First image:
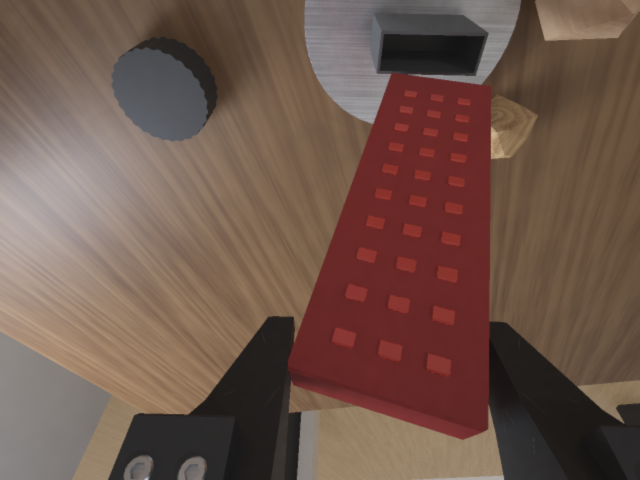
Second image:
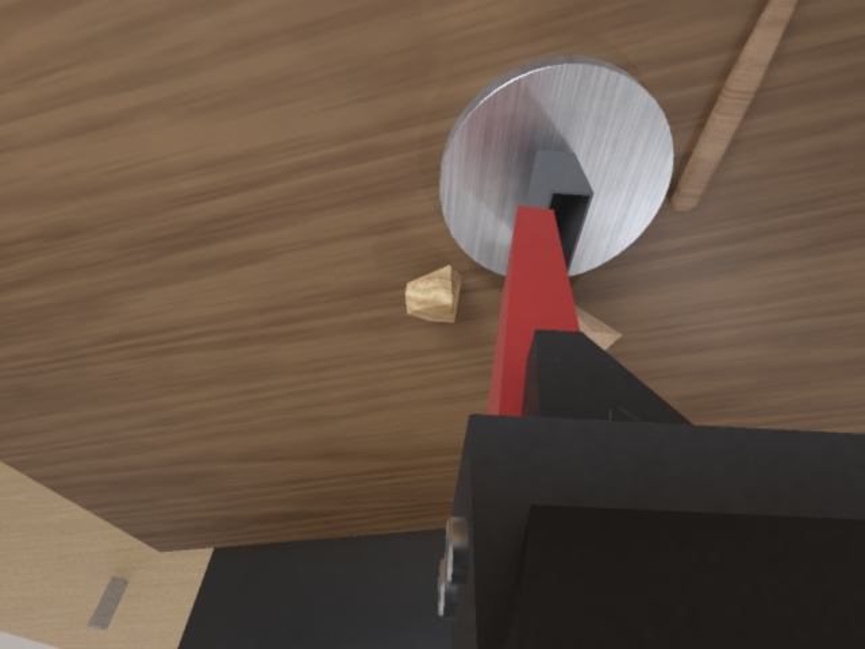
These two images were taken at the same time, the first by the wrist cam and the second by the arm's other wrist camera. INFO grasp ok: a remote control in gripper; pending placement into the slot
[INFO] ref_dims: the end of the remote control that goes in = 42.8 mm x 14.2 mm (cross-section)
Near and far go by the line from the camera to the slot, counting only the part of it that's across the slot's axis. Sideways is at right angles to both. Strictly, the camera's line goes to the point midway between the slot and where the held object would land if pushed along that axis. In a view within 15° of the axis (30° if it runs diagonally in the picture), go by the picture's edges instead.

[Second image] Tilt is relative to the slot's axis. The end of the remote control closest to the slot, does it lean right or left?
It leans right.

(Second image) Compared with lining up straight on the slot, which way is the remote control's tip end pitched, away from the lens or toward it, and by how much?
Away from the lens, 18°

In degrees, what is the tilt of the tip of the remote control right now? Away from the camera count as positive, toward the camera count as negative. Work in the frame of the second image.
+18°

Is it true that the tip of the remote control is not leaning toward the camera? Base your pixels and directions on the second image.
Yes

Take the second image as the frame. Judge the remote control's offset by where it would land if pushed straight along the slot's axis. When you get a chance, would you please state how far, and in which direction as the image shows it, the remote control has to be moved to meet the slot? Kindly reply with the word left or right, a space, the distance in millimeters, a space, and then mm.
right 15 mm

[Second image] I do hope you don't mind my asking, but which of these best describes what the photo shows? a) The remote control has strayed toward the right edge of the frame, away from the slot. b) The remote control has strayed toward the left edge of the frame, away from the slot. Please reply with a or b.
b

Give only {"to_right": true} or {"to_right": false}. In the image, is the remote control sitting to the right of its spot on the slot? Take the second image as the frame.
{"to_right": false}
